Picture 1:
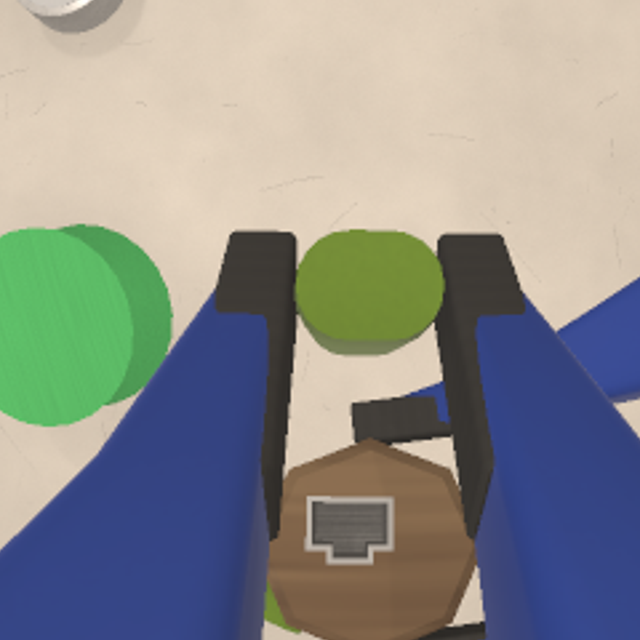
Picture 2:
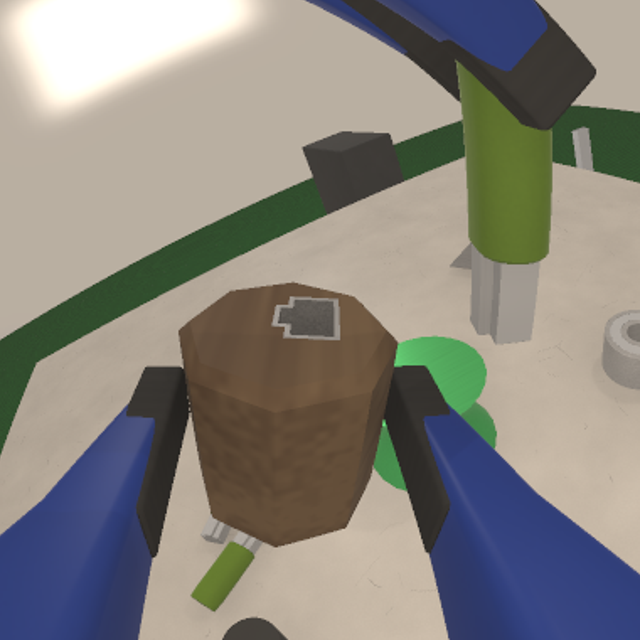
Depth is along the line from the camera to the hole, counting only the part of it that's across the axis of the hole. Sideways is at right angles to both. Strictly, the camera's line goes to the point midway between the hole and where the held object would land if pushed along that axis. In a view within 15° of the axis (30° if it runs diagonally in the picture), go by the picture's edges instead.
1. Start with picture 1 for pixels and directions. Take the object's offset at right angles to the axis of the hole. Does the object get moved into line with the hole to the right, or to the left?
left
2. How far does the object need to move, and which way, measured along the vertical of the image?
33.8 mm toward the bottom
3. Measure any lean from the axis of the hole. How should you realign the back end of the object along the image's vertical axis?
Tilt it up
